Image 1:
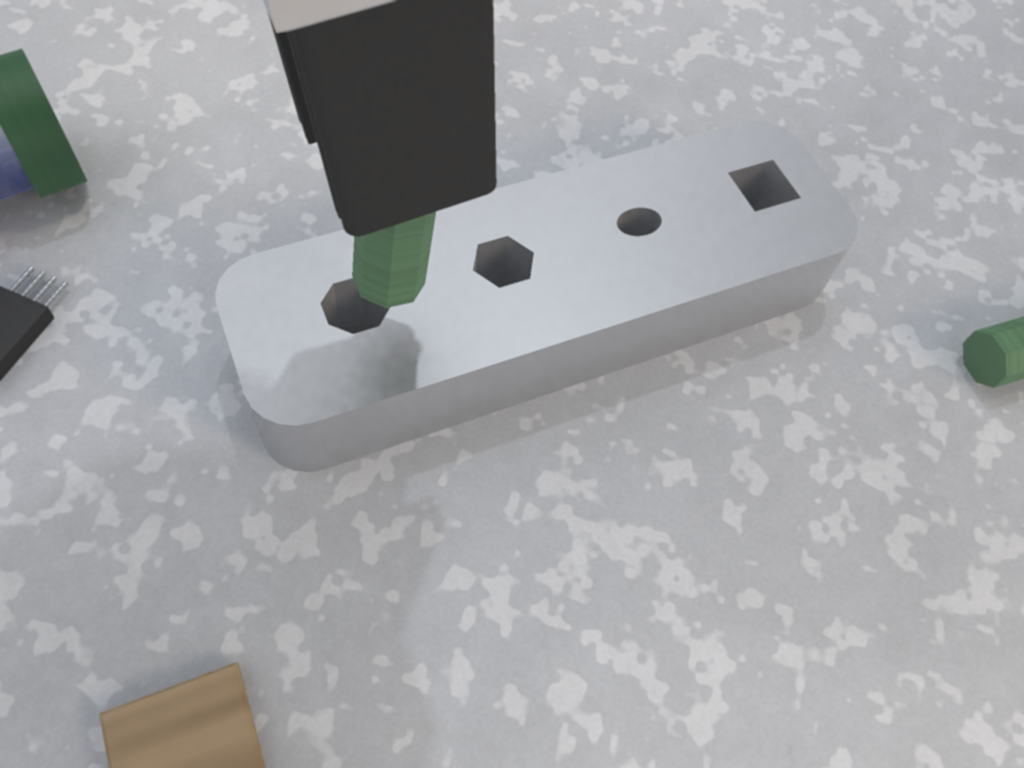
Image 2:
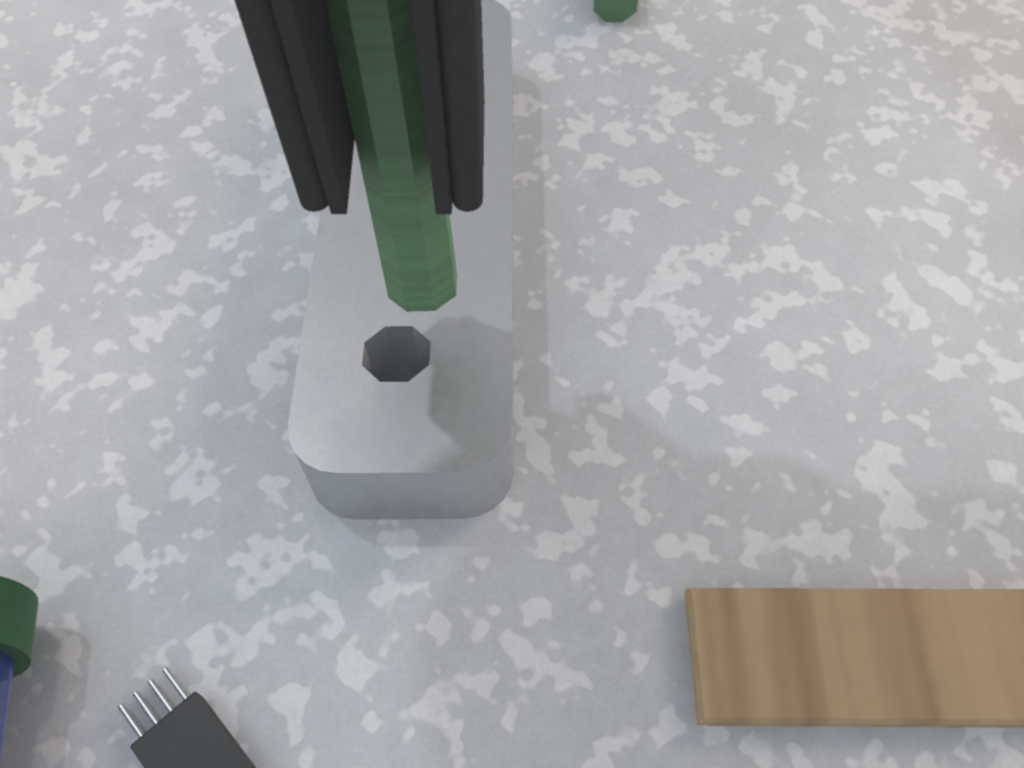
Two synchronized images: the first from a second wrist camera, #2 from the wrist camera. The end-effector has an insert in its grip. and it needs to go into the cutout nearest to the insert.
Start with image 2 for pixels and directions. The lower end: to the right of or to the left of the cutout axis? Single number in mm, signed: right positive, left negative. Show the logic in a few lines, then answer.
Lower end at x=423, y=286, cutout at x=396, y=353
Gap along the axis ≈ 11.6 mm
Pushed straight in, it lands at x=430, y=330
Its miss has a component of 37.2 px right
Scale that way ≈ 6.1 px/mm
Offset = 37.2 / 6.1 = 6.1 mm
=> 6.1
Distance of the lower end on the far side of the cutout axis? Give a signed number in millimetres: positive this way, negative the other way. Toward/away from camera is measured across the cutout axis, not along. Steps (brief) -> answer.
Image 2: lower end at x=423, y=286, cutout at x=396, y=353
Image 1: lower end at x=388, y=279, cutout at x=355, y=304
Let g be the gap along the axis, d the offset away from image 2's camera, and s the offset to the right in image 2
s ≈ 6.1 mm
In image 2 it looks 9.2 mm out along the axis: 0.57 g + 0.82 d - 0.03 s = 9.2
In image 1 it looks 5.5 mm across the axis (right is positive): 0.91 d + 0.4 s = 5.5
Solving: g = 11.6 mm, d = 3.4 mm
=> 3.4
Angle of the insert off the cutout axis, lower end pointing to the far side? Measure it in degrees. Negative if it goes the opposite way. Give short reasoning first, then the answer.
If it were straight, the insert would be seen about 39° from end-on
It's seen about 46° from end-on
Its tail end leans 46 - 39 = 7° to the far side, so its lower end points to the near side
=> -7
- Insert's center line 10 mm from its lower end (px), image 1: x=393, y=235
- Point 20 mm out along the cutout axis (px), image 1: x=345, y=227
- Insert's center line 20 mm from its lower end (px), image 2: x=405, y=183
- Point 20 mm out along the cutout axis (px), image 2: x=379, y=276
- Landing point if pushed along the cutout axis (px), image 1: x=392, y=321
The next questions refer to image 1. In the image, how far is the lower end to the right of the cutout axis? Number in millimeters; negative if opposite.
5.7
